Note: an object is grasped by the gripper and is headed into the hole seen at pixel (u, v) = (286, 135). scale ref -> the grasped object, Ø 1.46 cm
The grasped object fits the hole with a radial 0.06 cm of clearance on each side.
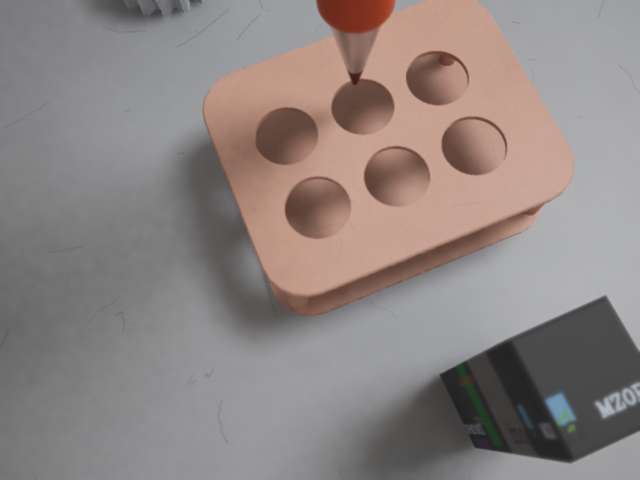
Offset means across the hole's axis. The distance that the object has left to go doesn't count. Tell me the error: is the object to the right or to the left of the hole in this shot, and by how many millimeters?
To the right, 17.2 millimeters

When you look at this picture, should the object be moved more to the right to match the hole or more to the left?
left

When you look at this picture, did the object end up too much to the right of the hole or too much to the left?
right

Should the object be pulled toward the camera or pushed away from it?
pulled

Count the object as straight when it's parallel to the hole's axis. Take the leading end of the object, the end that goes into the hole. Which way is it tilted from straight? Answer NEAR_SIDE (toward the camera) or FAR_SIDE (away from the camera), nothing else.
FAR_SIDE

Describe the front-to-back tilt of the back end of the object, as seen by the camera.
Leaning toward the camera

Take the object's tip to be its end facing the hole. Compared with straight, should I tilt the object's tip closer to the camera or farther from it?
Closer to the camera.
